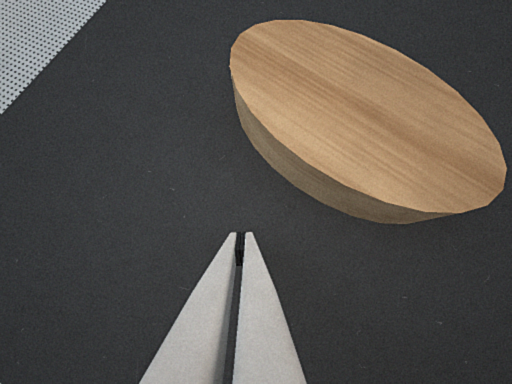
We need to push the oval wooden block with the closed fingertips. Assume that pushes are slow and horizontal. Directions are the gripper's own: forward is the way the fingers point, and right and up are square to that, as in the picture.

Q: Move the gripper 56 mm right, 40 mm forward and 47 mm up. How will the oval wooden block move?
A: It slides along with almost no turn.
